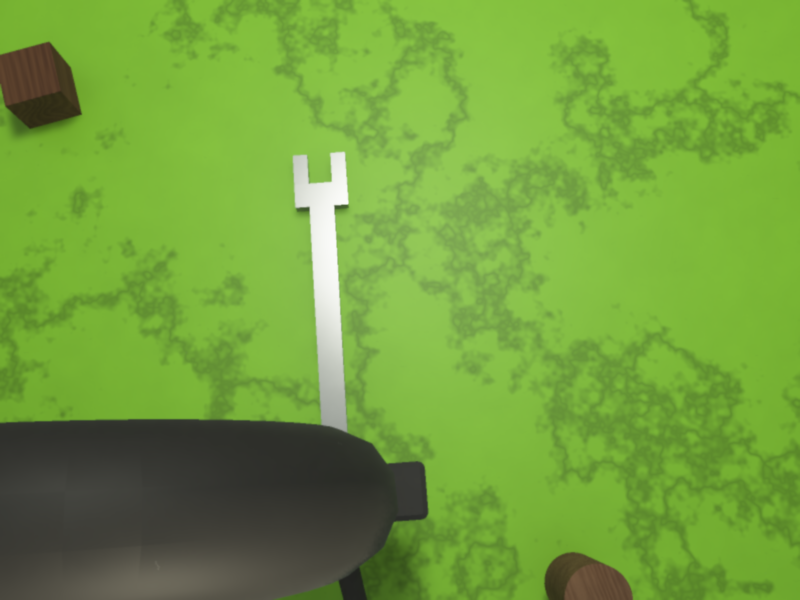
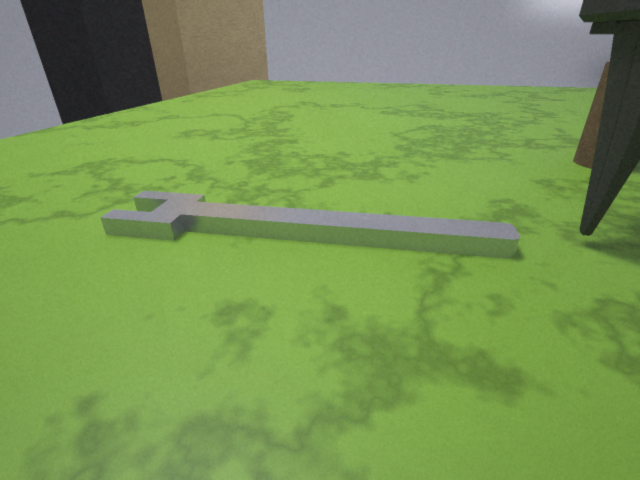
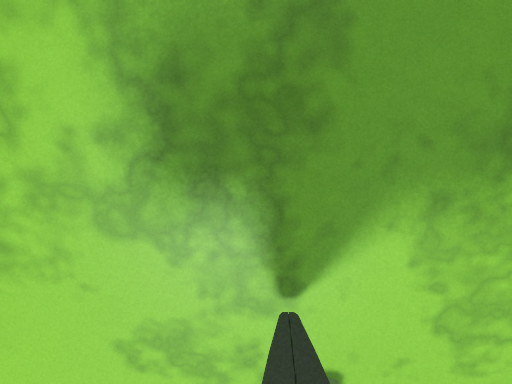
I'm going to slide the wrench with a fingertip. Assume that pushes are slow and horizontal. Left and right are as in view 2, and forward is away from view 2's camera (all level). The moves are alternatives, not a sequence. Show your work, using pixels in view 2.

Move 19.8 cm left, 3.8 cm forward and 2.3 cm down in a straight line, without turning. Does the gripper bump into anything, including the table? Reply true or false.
Path of the gripper's tip: [584, 234] to [259, 239]
Height above the table: 0.7 cm to -1.7 cm
After 4.2 cm, a finger hits the wrench at [509, 224].
Answer: true

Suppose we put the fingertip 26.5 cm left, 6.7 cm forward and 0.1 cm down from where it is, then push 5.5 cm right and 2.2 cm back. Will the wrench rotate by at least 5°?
Center of mass: [285, 223]
Path: [173, 195] to [240, 206]
Looking along the push, its line passes 1.2 cm left of the center of mass.
The fingertip meets that side 79° from head-on, so it slides along it, and the force ends up near the center of mass.
Answer: No
